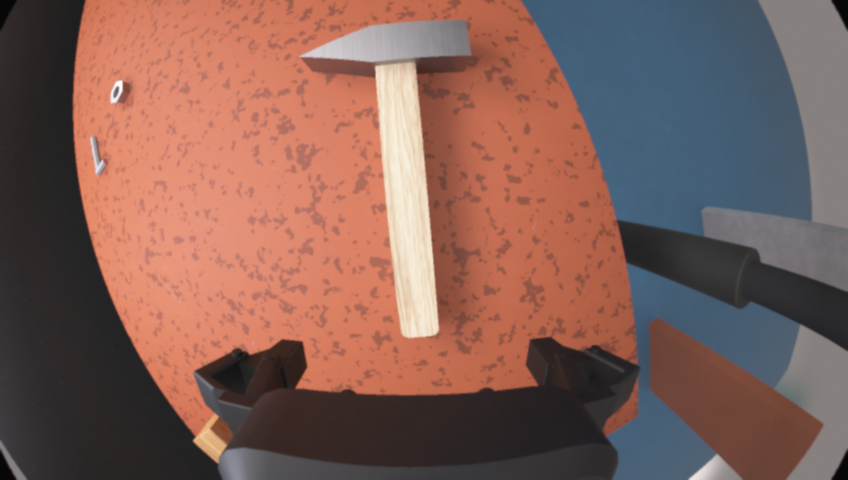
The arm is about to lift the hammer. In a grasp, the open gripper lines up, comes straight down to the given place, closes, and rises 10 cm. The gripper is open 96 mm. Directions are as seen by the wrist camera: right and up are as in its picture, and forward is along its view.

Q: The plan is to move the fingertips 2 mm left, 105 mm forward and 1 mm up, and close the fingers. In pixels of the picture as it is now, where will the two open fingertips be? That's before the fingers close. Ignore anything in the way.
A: (355, 302) and (479, 301)

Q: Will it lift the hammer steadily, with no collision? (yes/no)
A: no

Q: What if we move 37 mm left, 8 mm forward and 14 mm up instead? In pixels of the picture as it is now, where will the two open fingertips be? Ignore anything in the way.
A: (242, 311) and (441, 319)

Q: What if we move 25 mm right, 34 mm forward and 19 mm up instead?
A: (372, 298) and (550, 293)

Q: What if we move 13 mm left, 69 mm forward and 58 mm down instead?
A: (333, 391) and (469, 392)

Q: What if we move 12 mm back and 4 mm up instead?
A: (293, 356) and (537, 353)

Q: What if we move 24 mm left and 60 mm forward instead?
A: (305, 317) and (457, 319)

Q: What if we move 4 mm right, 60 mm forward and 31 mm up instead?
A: (346, 270) and (503, 269)

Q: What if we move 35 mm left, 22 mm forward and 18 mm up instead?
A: (260, 299) and (445, 304)

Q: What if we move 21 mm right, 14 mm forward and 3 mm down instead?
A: (359, 351) and (556, 342)
